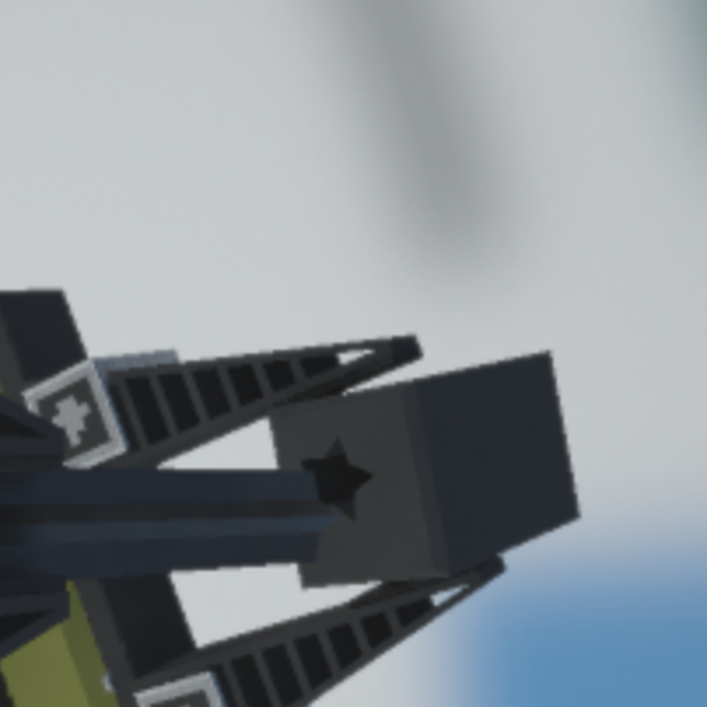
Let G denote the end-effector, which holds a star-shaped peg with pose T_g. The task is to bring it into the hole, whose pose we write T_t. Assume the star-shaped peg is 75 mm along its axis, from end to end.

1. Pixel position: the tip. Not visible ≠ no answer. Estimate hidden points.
[303, 516]
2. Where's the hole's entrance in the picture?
[334, 480]
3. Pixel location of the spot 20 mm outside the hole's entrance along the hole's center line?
[259, 503]
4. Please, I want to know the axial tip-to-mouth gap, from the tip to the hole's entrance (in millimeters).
29 mm
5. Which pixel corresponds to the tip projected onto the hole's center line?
[222, 514]
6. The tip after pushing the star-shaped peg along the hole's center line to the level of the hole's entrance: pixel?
[412, 481]
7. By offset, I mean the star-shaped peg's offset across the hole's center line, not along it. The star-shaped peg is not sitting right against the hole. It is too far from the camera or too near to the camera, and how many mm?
Too near to the camera, by 12 mm.
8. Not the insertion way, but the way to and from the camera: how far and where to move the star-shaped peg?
12 mm farther from the camera
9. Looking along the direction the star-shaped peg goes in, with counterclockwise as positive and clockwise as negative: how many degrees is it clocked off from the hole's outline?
-5°
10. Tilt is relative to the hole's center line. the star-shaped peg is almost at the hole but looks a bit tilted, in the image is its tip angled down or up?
its tip is angled down.
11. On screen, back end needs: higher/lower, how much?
Lower, 9°
